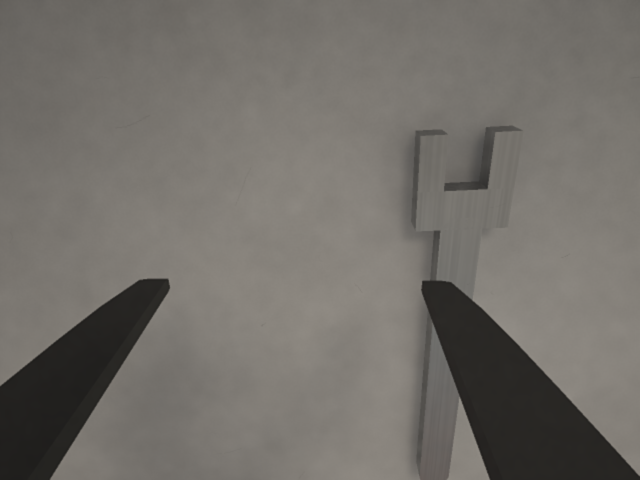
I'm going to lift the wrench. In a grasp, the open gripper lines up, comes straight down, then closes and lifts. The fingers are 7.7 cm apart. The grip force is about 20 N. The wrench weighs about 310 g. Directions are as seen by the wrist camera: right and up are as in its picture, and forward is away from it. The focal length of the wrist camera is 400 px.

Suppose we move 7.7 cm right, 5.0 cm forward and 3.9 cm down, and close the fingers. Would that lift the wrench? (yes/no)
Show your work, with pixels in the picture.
Open fingertips: [390, 360] and [570, 362]
Their height above the table: 2.8 cm
Way in: clear.
Between the pads: nothing. They close 1.8 cm short of it.
Answer: no

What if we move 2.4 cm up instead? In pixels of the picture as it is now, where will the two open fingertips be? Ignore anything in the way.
[169, 203] and [421, 204]

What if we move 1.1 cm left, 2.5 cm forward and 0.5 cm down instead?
[165, 288] and [374, 290]

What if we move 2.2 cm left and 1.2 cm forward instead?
[117, 279] and [347, 281]

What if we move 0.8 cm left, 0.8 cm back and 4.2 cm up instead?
[130, 140] and [400, 140]
